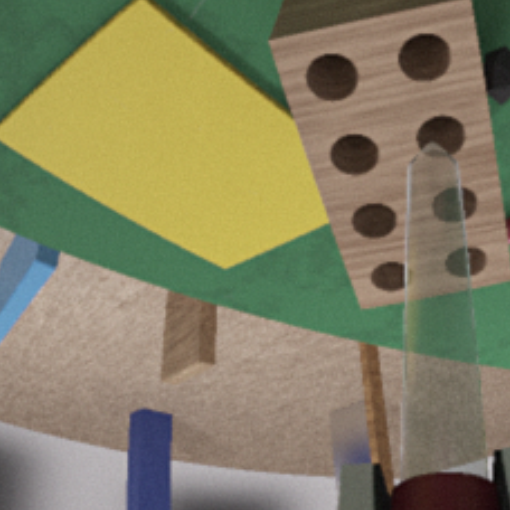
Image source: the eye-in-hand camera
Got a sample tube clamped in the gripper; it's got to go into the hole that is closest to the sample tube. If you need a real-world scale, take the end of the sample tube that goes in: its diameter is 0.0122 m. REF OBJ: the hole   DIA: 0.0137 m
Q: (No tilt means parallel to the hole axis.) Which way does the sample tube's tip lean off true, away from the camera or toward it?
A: Away

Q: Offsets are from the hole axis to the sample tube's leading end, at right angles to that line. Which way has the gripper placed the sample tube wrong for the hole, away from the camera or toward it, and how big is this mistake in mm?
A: Toward the camera, 5.4 mm.

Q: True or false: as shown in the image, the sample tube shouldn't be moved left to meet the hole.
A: True

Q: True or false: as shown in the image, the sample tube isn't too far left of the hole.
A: False

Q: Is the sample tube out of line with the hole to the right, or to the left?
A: left

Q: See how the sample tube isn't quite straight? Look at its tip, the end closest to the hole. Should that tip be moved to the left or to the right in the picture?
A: Left
